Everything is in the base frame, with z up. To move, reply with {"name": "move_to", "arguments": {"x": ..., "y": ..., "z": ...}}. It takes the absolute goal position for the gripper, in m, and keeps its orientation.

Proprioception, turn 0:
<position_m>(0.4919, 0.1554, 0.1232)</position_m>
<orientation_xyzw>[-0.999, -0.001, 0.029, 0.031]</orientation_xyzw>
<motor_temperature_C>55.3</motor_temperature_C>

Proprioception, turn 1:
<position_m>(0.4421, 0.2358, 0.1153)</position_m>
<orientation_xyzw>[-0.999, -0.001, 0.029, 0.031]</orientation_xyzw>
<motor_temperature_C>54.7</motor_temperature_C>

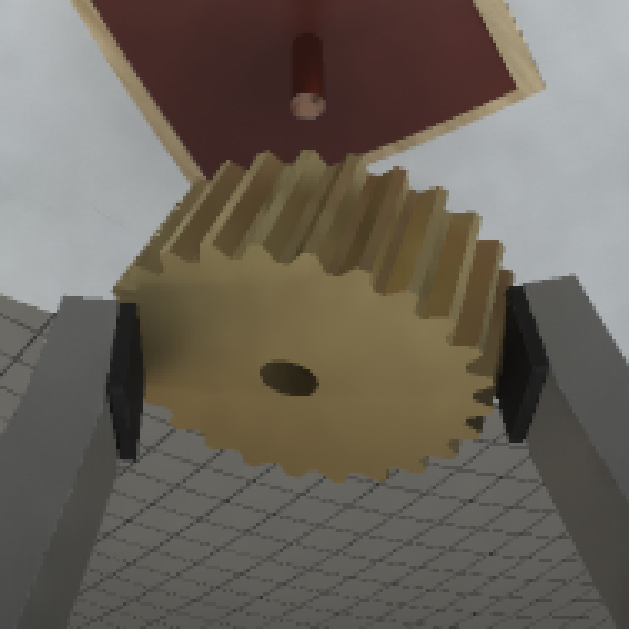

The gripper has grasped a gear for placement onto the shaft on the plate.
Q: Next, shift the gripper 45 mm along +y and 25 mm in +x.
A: {"name": "move_to", "arguments": {"x": 0.4671, "y": 0.2808, "z": 0.1153}}

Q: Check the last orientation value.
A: [-0.999, -0.001, 0.029, 0.031]

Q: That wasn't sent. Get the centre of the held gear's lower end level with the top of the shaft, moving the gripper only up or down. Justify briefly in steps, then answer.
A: Now at (0.4421, 0.2358, 0.1153)
Move by (0.0000, 0.0000, -0.0494)
x: 0.4421 + 0.0000 = 0.4421
y: 0.2358 + 0.0000 = 0.2358
z: 0.1153 - 0.0494 = 0.0659
So: {"name": "move_to", "arguments": {"x": 0.4421, "y": 0.2358, "z": 0.0659}}

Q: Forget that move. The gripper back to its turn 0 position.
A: {"name": "move_to", "arguments": {"x": 0.4919, "y": 0.1554, "z": 0.1232}}
